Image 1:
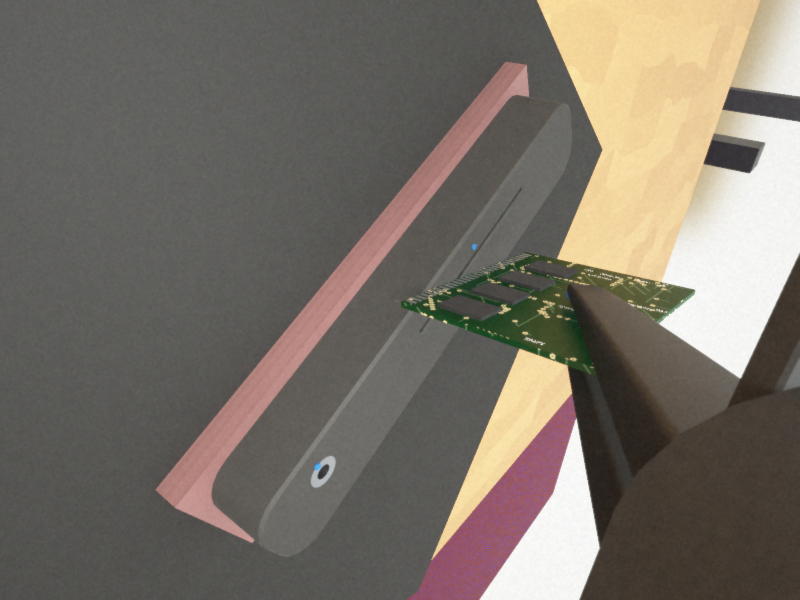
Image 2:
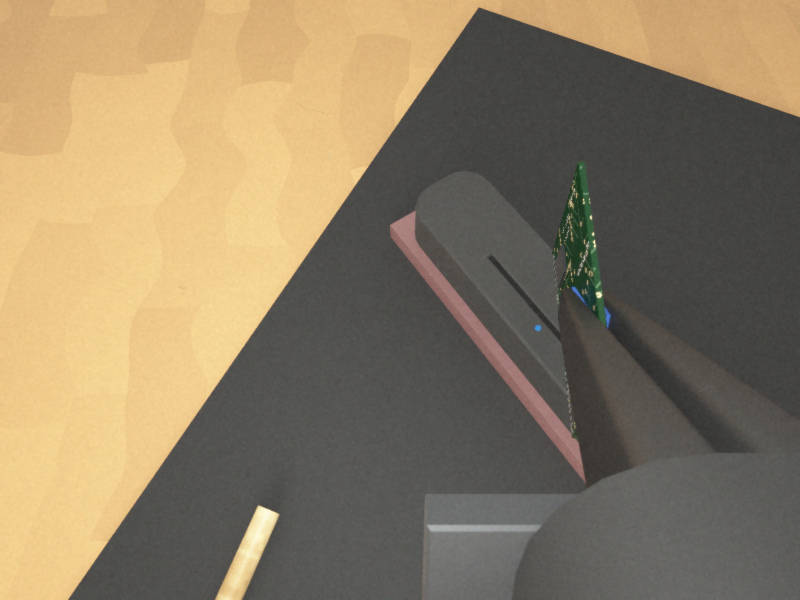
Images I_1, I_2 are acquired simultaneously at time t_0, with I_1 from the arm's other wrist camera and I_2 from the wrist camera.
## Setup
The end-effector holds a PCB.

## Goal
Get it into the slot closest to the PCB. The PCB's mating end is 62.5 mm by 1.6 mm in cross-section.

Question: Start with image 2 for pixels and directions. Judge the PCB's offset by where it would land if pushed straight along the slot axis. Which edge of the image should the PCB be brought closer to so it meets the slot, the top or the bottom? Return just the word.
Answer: top
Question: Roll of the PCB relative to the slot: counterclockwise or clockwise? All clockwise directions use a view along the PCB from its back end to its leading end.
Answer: clockwise
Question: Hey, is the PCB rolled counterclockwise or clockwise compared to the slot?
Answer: clockwise
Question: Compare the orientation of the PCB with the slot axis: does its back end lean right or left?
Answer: left
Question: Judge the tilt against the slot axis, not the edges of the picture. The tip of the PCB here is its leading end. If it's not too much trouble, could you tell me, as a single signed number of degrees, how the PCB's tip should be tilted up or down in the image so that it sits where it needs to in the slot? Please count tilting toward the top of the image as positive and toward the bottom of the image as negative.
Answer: -6°
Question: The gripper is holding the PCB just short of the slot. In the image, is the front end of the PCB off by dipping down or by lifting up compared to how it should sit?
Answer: up
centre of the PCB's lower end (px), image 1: [470, 275]
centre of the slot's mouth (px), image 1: [475, 255]
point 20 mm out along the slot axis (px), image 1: [533, 276]
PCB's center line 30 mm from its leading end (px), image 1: [559, 300]
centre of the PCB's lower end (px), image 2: [563, 340]
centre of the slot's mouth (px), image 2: [547, 321]
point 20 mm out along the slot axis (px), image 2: [563, 295]
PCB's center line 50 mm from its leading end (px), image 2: [592, 284]
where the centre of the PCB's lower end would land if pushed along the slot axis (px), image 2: [561, 344]
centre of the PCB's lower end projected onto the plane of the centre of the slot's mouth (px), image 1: [460, 272]
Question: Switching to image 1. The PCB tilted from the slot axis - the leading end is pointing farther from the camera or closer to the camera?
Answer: farther
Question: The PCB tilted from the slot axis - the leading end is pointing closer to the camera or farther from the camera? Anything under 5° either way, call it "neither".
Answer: farther
